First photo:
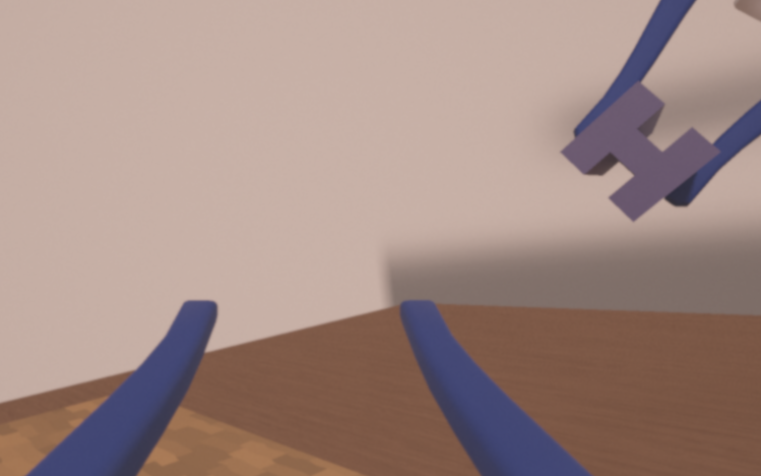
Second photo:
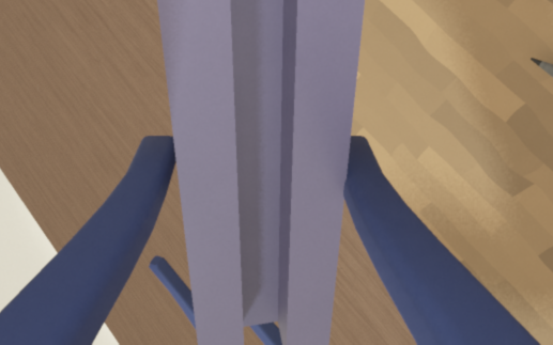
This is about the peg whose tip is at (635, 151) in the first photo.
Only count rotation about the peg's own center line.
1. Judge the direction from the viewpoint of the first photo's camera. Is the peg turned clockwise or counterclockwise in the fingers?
clockwise
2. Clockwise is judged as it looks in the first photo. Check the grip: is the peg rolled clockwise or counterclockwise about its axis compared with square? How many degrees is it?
clockwise, 9°
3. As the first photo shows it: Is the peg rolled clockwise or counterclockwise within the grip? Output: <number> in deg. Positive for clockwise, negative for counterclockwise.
9
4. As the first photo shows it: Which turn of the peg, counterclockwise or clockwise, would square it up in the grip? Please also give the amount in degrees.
counterclockwise, 9°
